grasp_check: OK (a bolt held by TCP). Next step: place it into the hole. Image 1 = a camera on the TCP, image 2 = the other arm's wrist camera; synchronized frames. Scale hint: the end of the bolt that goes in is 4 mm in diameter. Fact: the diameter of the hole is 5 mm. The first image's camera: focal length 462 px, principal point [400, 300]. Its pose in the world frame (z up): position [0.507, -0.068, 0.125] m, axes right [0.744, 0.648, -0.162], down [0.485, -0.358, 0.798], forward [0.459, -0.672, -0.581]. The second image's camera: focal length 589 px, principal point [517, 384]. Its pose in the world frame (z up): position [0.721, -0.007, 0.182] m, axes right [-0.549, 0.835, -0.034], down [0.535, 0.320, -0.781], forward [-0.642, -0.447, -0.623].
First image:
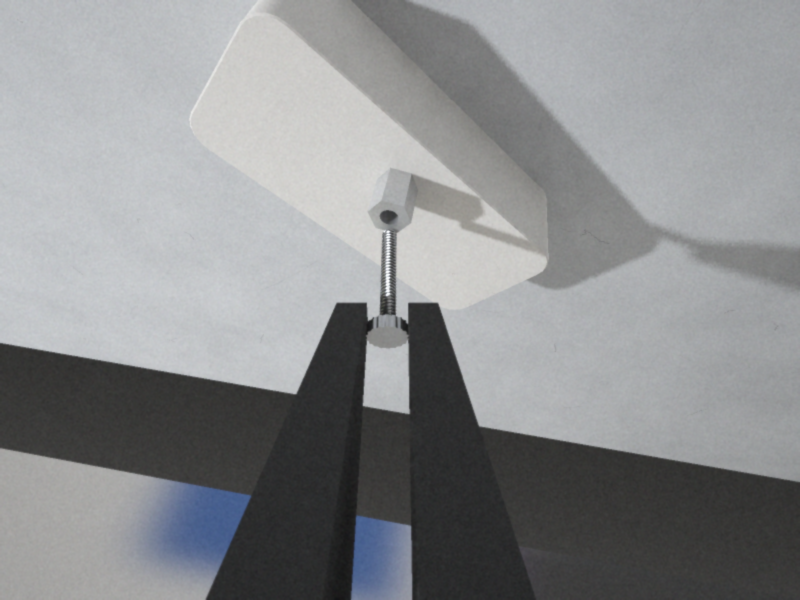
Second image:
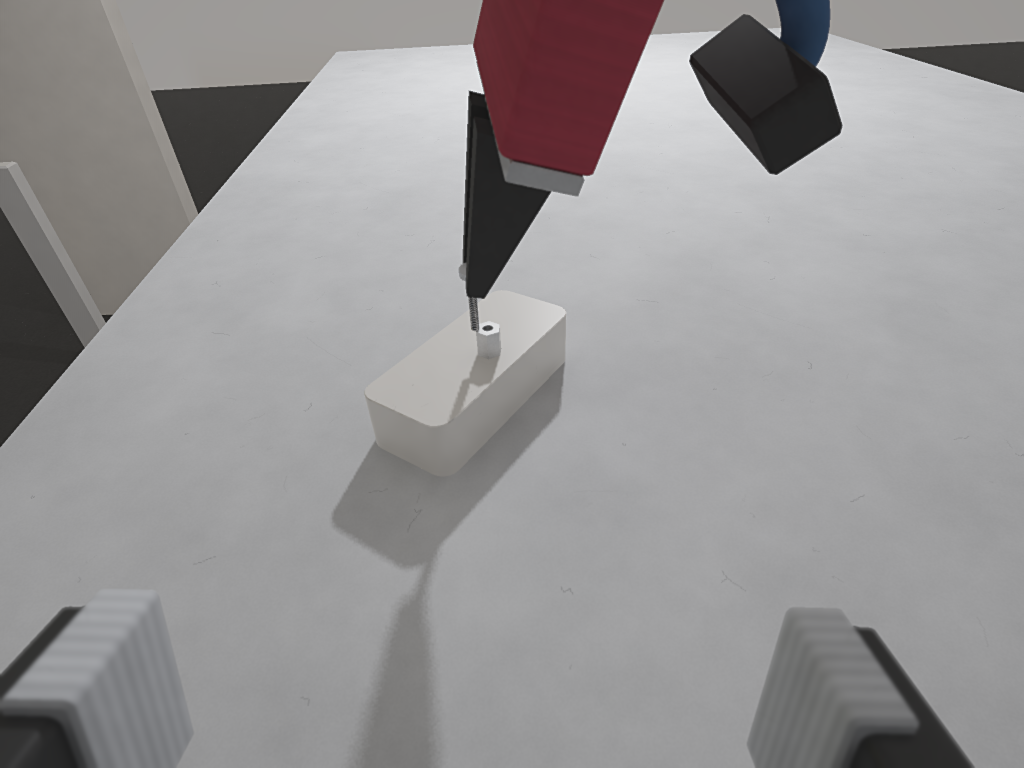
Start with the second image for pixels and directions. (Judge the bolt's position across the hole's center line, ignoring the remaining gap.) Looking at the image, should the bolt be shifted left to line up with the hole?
No

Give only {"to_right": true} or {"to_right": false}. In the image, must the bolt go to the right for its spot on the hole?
{"to_right": true}

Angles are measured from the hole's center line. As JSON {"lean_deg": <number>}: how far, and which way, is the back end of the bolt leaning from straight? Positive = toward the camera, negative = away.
{"lean_deg": 9}
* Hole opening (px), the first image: [389, 217]
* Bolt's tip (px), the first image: [389, 234]
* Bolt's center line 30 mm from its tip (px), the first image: [387, 330]
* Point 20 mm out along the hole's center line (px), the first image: [373, 278]
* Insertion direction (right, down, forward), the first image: [0.16, -0.80, 0.58]
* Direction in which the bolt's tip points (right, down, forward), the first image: [0.00, -0.81, 0.59]
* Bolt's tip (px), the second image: [475, 328]
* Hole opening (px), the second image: [487, 328]
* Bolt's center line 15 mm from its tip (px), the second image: [473, 301]
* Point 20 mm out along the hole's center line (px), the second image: [484, 287]
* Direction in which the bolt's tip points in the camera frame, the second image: [0.01, 0.67, 0.74]
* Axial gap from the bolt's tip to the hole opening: 0 mm
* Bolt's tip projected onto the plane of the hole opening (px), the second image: [475, 329]
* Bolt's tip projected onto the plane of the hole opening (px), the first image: [389, 232]

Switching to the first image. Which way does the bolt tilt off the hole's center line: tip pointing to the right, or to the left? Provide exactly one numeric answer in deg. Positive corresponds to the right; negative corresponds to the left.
-9

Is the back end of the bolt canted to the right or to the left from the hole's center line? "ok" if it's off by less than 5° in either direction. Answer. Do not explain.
Right
